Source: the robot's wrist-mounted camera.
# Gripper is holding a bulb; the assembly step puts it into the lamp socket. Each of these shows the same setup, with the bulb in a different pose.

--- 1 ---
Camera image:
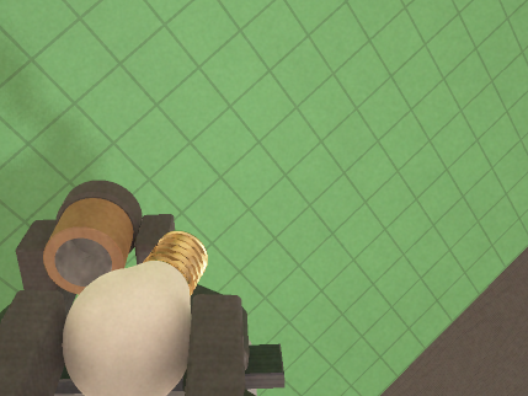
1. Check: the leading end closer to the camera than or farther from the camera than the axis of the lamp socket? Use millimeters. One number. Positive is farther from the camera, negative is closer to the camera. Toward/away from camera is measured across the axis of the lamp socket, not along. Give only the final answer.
-12
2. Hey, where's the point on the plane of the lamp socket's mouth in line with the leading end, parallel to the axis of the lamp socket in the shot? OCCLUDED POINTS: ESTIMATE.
(184, 248)
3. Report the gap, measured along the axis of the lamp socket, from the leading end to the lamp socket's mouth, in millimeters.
2 mm

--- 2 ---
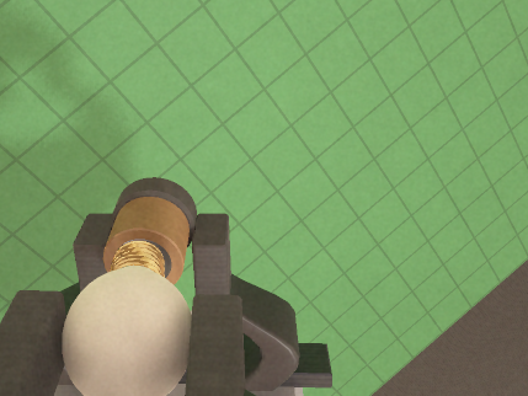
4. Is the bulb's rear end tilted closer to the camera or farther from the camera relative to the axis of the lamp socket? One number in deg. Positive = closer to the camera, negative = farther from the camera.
13
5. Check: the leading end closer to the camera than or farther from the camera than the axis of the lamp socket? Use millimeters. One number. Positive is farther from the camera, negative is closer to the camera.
-1
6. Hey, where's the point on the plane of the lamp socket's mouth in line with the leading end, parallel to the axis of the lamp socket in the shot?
(139, 258)
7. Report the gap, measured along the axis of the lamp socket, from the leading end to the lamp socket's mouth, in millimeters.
2 mm

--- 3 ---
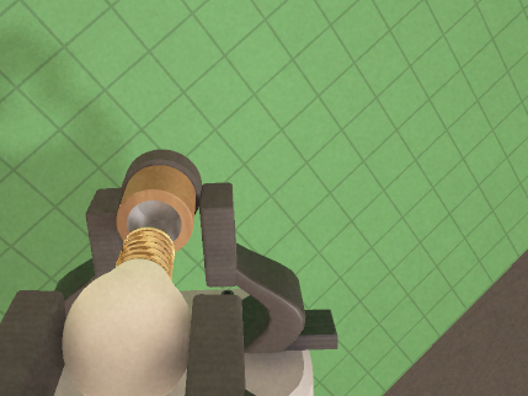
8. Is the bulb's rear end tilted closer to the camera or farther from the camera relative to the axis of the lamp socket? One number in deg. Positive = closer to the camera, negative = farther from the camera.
0
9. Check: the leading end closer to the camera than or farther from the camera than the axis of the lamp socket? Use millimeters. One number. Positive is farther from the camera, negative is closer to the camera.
0
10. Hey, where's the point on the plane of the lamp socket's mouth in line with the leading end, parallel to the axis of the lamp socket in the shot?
(154, 224)
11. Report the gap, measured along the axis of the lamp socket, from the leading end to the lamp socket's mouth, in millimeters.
11 mm

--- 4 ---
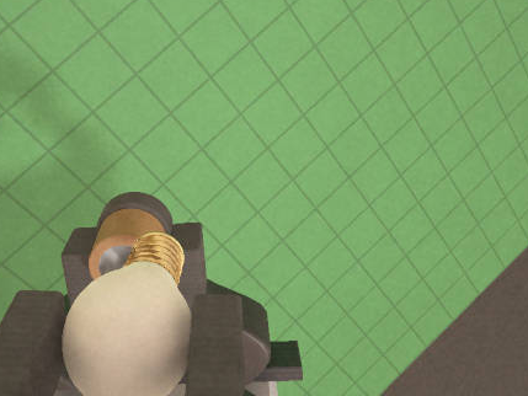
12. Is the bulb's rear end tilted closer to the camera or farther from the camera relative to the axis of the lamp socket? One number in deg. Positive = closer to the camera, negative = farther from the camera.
2
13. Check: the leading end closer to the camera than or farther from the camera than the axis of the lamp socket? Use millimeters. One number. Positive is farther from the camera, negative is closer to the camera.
-18
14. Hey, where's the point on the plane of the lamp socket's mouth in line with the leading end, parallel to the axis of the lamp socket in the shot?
(164, 223)
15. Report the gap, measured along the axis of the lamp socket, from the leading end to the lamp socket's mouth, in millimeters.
15 mm

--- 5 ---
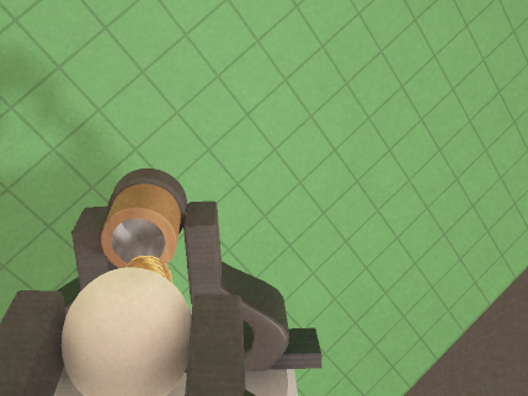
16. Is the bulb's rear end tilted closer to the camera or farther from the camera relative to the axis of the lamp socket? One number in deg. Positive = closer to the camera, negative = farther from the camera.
15
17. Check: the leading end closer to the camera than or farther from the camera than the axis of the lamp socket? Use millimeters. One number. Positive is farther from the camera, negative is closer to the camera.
2
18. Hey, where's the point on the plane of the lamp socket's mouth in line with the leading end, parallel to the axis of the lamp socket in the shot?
(153, 251)
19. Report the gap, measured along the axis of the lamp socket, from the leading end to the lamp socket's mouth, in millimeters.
13 mm
